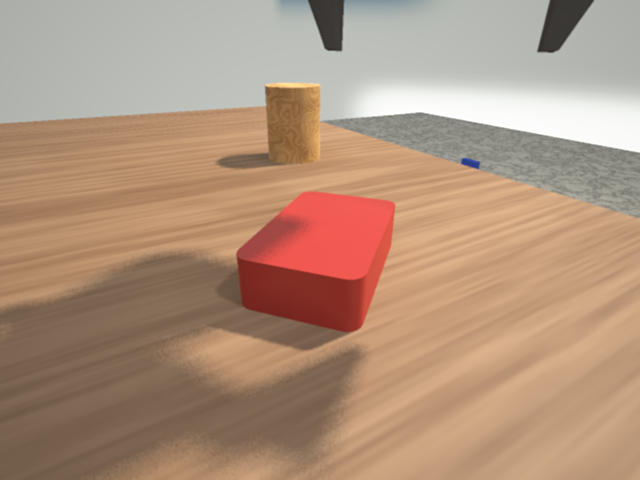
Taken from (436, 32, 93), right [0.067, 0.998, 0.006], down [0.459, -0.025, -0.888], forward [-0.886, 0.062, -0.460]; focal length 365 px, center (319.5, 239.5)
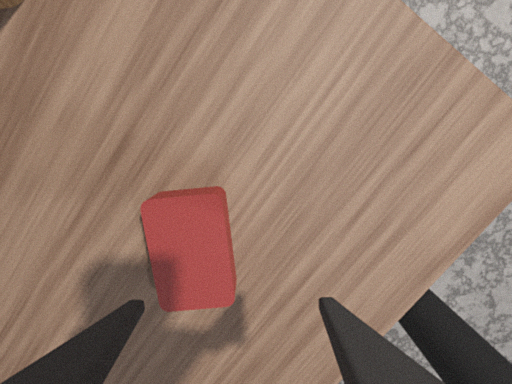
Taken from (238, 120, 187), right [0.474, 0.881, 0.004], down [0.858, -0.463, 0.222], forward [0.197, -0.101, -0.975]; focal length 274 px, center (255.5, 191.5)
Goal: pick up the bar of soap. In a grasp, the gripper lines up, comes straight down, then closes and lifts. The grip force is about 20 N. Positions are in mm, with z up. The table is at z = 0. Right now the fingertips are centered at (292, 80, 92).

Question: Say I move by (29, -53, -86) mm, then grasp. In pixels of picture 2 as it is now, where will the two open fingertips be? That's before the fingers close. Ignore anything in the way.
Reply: (151, 293) and (243, 292)

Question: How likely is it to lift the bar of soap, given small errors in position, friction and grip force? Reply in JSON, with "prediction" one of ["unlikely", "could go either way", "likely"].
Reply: {"prediction": "could go either way"}

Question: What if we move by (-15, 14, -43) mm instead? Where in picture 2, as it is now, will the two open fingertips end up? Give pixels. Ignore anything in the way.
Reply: (182, 222) and (311, 220)

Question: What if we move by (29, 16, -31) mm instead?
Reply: (225, 299) and (357, 297)

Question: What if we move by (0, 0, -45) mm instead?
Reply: (176, 254) and (299, 252)

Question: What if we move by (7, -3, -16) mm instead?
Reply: (161, 297) and (311, 295)

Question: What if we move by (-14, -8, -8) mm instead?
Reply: (117, 275) and (282, 273)

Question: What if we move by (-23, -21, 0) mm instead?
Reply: (64, 281) and (242, 279)

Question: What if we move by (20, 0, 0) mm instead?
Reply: (171, 343) and (339, 341)

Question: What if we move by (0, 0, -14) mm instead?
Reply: (156, 285) and (310, 283)
